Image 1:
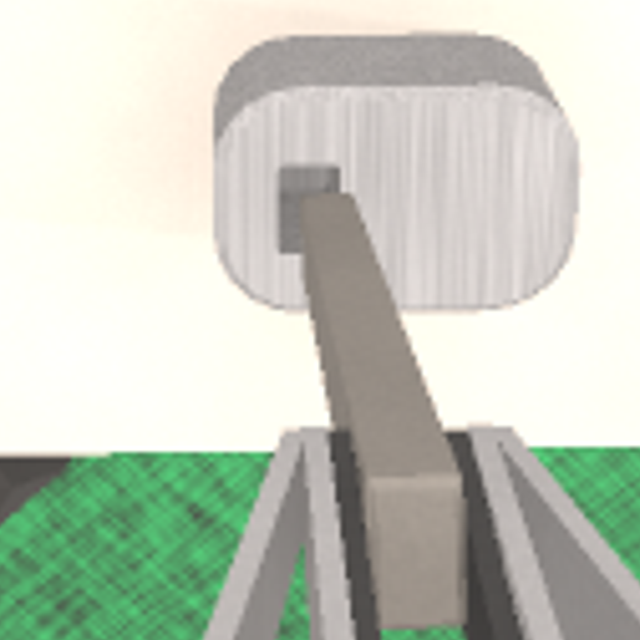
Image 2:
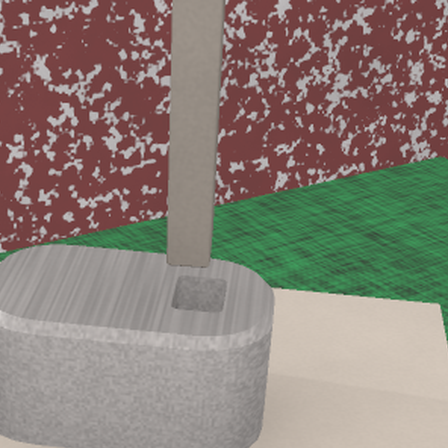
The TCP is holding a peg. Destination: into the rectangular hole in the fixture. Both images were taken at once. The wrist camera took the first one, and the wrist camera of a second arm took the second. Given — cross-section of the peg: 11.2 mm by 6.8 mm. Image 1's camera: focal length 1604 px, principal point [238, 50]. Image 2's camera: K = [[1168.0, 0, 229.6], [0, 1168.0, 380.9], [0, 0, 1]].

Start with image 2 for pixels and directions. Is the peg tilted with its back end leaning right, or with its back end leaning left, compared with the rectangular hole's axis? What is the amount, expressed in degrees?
1° left

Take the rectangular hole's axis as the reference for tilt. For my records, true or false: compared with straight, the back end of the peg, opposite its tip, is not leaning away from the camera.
True

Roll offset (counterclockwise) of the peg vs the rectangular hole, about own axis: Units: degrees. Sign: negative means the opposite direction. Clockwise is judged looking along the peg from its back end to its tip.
2

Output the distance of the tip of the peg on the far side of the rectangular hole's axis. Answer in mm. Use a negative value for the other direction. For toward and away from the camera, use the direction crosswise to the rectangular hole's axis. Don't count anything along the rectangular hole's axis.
0.2

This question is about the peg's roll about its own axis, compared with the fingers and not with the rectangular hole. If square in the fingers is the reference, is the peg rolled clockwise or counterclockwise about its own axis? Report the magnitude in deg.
2° counterclockwise
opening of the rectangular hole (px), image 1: [308, 209]
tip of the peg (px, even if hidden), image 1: [327, 236]
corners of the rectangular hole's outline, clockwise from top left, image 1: [276, 164], [341, 164], [339, 253], [276, 254]
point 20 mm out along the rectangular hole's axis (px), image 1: [317, 282]
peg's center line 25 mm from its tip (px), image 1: [343, 292]
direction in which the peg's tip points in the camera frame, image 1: [-0.01, -0.13, 0.99]
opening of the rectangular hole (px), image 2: [199, 293]
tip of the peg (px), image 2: [190, 248]
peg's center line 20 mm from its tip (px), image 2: [194, 138]
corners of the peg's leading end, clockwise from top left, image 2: [175, 229], [209, 231], [205, 268], [170, 265]
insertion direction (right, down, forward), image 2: [-0.07, 0.86, 0.50]
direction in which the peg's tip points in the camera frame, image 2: [-0.05, 0.74, 0.67]
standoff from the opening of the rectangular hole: 7.9 mm
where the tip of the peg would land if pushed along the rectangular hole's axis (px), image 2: [187, 292]
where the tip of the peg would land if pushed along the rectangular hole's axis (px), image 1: [324, 209]

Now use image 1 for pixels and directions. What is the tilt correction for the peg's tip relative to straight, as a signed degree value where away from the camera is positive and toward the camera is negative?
-12°

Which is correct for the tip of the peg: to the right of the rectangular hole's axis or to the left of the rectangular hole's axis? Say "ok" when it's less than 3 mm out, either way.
ok

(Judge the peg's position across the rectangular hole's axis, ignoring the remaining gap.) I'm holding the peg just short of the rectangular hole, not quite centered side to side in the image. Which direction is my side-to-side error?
Rightward.
